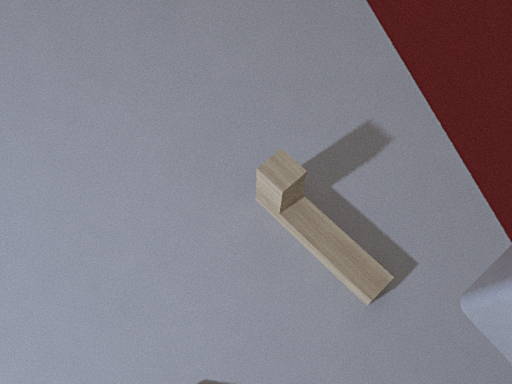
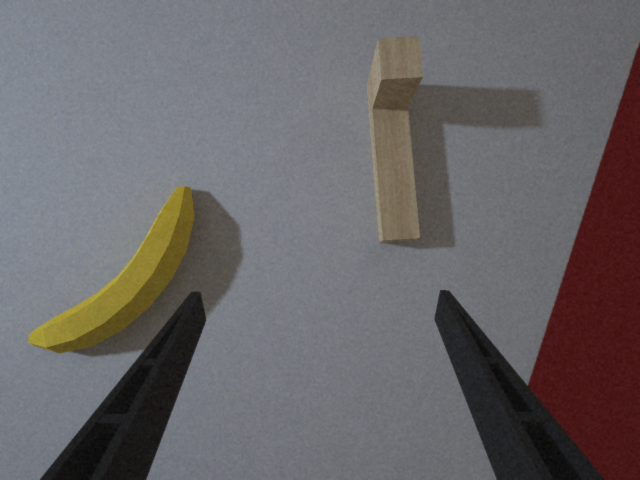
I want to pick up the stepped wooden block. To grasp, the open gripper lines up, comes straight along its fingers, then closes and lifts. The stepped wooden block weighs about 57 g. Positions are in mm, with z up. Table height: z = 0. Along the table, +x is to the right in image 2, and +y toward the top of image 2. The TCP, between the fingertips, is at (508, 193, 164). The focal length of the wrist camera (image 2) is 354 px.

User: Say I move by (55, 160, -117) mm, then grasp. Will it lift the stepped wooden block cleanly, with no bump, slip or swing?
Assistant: Yes.

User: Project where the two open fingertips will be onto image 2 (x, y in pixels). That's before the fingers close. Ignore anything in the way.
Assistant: (345, 58) and (452, 58)

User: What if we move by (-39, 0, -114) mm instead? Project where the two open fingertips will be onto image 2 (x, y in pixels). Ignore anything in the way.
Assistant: (200, 292) and (316, 291)

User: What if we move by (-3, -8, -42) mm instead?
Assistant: (228, 316) and (399, 316)
